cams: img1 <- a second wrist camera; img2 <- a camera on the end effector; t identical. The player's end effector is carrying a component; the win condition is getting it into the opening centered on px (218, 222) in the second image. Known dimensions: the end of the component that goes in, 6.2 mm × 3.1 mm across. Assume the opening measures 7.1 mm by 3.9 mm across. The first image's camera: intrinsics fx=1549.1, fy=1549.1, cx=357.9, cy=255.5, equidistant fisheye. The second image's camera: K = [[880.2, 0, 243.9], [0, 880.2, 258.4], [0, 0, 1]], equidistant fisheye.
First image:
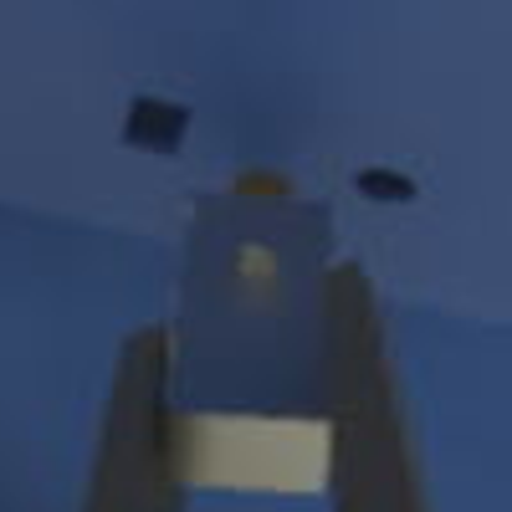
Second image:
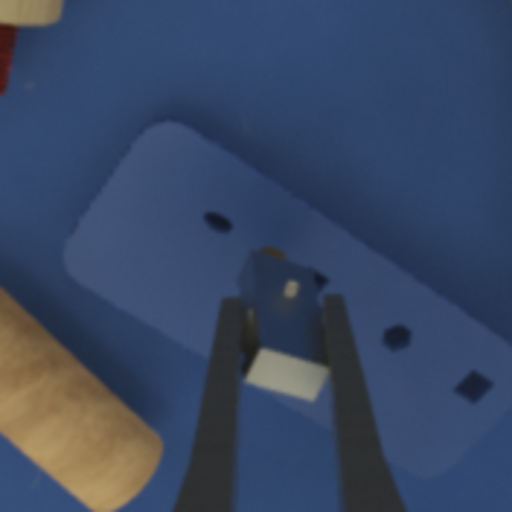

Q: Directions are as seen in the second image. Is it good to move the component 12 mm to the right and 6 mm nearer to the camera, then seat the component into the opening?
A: Not yet. That move goes the wrong way. Swing the component's back end 3 degrees nearer to the camera, pivoting on its leading end. Roll it 14 degrees clockwise, as seen from its back end. Shift the component 12 mm to the left and 6 mm nearer to the camera. Then guide it straight in.
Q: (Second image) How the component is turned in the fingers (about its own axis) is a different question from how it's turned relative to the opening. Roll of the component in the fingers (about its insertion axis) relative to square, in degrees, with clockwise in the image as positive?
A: 24°
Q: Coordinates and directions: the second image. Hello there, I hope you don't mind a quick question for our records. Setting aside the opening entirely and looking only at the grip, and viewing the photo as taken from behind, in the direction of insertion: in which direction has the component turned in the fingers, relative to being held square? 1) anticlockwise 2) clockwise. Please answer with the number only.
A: 2
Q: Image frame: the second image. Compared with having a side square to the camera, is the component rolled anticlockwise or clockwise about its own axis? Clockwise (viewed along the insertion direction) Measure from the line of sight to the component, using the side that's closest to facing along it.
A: clockwise
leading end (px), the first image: (263, 183)
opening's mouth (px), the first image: (385, 187)
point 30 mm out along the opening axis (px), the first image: (408, 363)
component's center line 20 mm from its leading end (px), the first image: (255, 291)
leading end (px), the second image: (272, 253)
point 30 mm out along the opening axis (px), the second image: (214, 291)
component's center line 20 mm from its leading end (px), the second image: (279, 303)
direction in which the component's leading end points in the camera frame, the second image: [-0.03, -0.50, 0.86]
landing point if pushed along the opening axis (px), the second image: (272, 248)
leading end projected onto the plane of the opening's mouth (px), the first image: (263, 170)
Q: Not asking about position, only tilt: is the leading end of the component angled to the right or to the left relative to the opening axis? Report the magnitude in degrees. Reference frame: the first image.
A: 2 degrees right
